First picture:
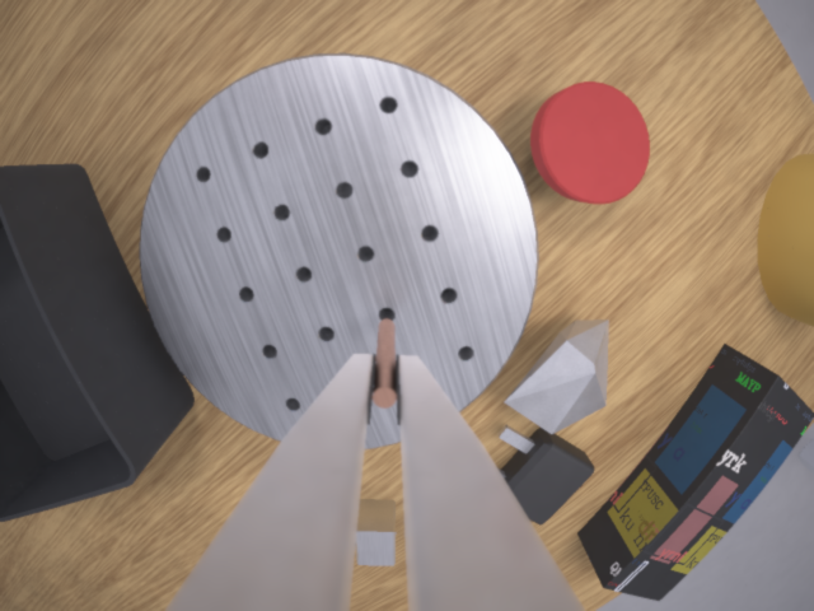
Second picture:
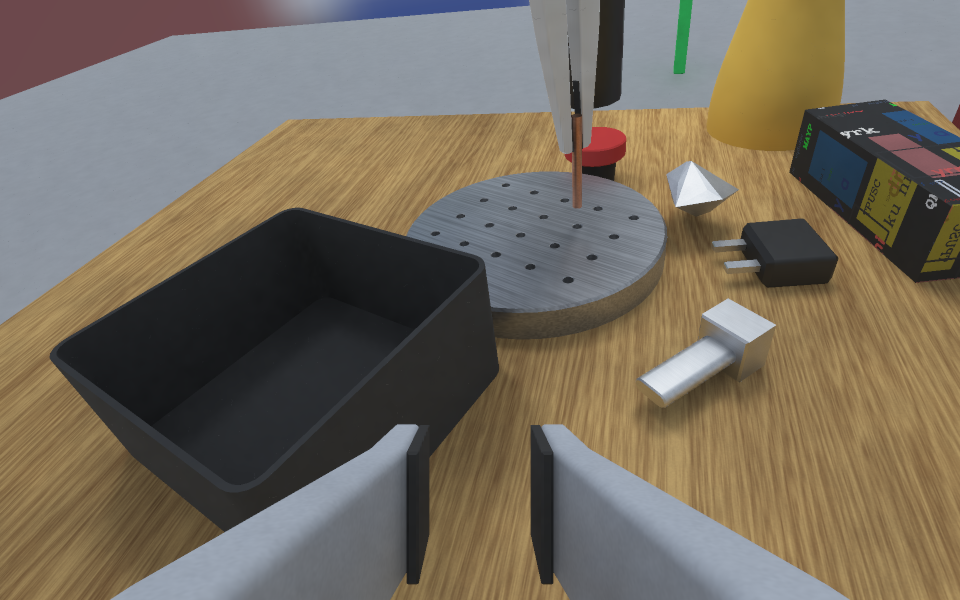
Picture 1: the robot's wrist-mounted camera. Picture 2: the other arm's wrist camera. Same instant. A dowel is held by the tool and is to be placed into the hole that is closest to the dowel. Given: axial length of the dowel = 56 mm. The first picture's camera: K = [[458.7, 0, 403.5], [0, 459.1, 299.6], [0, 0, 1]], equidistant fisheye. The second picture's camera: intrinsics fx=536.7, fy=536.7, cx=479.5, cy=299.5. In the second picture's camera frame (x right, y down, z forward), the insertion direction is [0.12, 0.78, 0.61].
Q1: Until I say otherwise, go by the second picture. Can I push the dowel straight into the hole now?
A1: Yes. It's lined up and straight, so push it straight in.
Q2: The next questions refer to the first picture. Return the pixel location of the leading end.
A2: (386, 326)
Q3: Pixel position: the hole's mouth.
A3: (386, 315)
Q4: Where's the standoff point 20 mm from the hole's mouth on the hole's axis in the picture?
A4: (386, 332)
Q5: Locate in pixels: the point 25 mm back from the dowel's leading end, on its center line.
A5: (385, 352)
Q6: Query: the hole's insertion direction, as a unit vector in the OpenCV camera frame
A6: [-0.02, -0.26, 0.97]
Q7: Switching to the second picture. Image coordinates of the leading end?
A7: (577, 206)
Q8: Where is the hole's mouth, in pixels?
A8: (577, 226)
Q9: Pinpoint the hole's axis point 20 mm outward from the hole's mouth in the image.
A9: (577, 197)
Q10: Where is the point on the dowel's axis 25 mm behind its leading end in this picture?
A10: (577, 168)
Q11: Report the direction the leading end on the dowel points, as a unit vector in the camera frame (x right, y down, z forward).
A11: [0.12, 0.78, 0.61]
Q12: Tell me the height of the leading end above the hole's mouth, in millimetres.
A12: 13.8 mm
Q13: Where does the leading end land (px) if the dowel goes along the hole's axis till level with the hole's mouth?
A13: (577, 225)
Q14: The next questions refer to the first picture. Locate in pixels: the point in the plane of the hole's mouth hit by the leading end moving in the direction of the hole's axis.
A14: (387, 315)
